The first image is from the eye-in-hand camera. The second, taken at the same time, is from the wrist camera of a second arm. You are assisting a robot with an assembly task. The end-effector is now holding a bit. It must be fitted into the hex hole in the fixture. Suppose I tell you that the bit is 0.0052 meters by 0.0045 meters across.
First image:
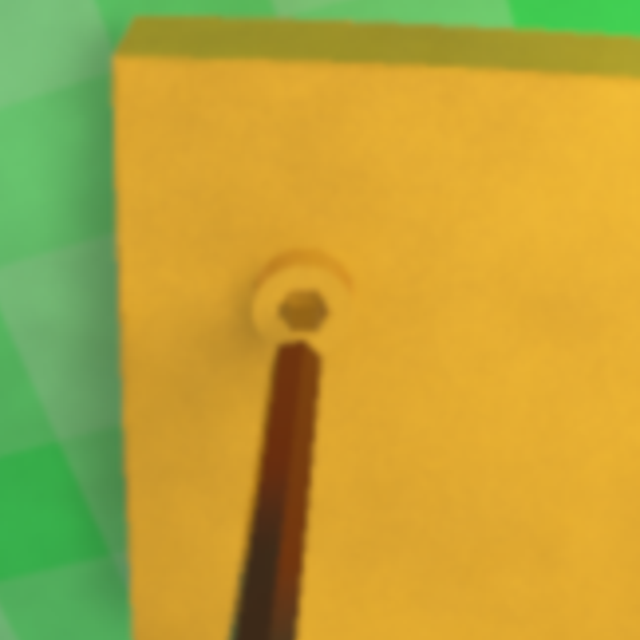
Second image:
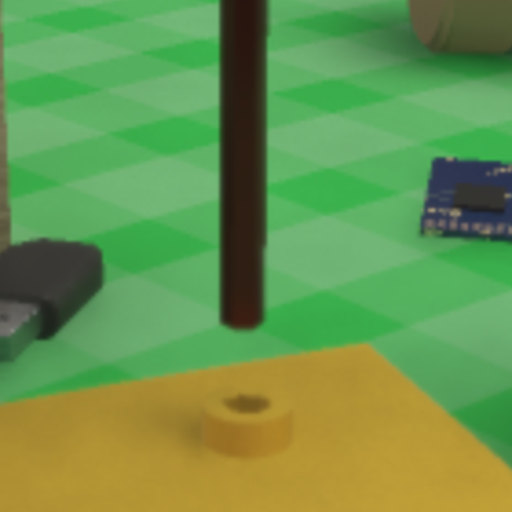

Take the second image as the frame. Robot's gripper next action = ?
Tilt the bit's rear end 2° towards the camera, pivoting on its leading end. Twist it 14° clockwise, as seen from its rear end. Move the bit 0.7 mm right. Then push it straight in.
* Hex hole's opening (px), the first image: (303, 312)
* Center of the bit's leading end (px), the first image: (296, 360)
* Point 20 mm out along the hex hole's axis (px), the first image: (300, 409)
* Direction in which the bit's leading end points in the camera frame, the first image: [0.06, -0.48, 0.87]
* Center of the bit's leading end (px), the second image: (242, 324)
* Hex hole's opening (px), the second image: (247, 402)
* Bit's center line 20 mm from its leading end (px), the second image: (242, 152)
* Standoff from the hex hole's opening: 9.6 mm
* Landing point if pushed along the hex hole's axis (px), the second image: (241, 401)
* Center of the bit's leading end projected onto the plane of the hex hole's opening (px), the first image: (298, 316)
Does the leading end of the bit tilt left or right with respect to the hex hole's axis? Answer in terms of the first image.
Right
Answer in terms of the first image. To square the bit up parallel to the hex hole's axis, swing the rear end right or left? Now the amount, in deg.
2° right
